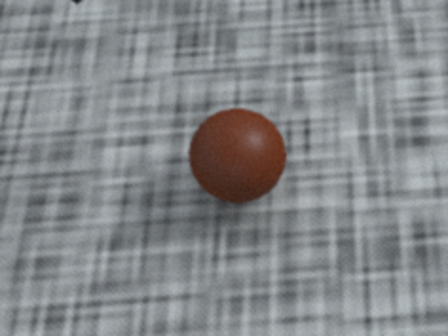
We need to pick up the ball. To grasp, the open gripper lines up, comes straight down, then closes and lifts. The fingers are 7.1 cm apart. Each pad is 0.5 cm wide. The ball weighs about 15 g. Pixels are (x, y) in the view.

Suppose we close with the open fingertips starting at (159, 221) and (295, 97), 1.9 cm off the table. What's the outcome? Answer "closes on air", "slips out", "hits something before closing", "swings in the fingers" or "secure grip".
secure grip
